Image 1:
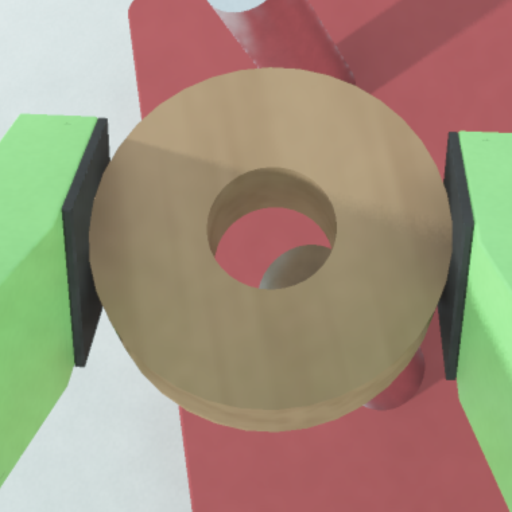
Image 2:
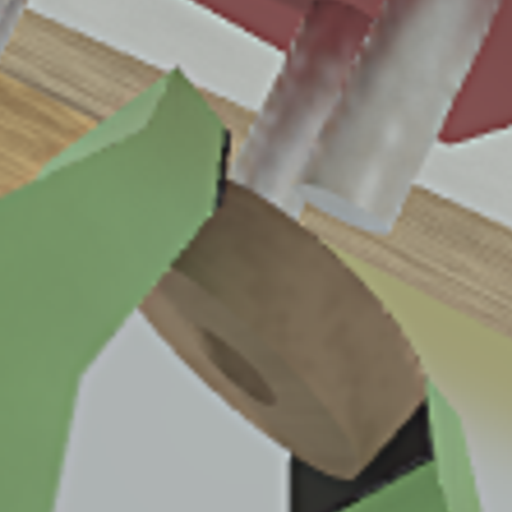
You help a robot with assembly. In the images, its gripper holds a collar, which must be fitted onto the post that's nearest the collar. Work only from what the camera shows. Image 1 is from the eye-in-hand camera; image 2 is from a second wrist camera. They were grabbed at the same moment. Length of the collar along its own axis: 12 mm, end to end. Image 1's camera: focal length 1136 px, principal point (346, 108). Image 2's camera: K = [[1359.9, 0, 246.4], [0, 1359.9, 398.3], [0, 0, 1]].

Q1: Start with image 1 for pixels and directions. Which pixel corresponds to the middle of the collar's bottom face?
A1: (274, 263)

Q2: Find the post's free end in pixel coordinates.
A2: (305, 293)

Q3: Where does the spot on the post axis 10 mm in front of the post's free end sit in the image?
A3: (278, 266)

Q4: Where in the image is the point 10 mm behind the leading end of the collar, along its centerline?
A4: (272, 233)

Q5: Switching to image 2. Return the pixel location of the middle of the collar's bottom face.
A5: (301, 292)

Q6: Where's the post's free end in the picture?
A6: (341, 209)

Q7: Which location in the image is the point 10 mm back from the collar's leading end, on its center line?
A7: (244, 352)

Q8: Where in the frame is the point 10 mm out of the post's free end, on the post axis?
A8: (304, 284)

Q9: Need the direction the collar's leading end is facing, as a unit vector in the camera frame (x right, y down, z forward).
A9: [0.67, -0.72, 0.20]

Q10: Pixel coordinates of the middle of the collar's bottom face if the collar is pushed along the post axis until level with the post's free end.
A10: (341, 209)

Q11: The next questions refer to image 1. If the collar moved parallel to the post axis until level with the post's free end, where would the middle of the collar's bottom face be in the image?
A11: (304, 292)

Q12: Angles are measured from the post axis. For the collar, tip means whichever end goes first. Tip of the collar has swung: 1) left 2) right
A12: 1

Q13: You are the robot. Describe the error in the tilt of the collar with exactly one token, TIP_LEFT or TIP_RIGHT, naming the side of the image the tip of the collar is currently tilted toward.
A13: TIP_LEFT
